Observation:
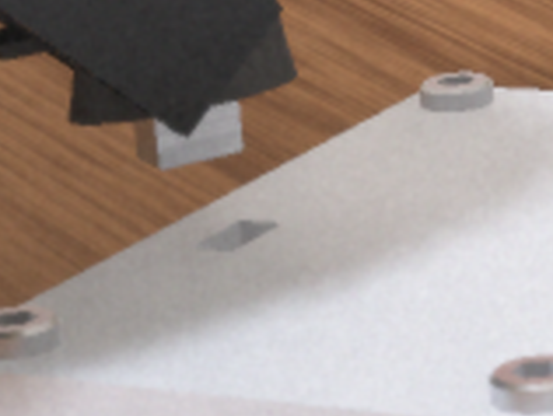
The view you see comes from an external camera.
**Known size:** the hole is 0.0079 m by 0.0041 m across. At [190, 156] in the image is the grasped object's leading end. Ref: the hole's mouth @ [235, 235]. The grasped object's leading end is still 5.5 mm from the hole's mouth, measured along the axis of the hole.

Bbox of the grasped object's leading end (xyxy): [137, 141, 243, 171]
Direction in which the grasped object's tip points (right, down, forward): [0.07, 0.91, 0.41]
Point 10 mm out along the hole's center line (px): [222, 115]
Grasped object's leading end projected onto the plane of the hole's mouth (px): [197, 220]
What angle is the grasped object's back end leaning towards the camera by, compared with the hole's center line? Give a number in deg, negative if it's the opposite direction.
2
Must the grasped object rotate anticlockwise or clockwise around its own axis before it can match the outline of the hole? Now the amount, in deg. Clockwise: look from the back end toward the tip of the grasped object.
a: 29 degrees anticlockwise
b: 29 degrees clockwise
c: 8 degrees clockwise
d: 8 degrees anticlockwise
a
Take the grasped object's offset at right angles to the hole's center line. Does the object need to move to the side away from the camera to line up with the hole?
No
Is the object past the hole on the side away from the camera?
Yes
